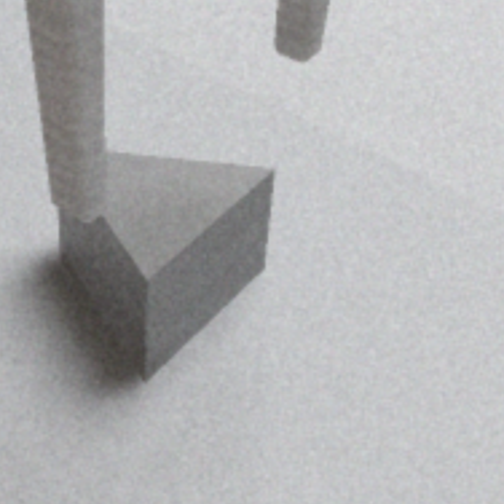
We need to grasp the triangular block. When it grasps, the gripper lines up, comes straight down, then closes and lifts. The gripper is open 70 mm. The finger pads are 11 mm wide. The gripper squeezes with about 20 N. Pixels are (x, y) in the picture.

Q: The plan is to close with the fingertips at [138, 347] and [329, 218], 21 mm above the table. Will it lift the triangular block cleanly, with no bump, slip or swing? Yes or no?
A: No
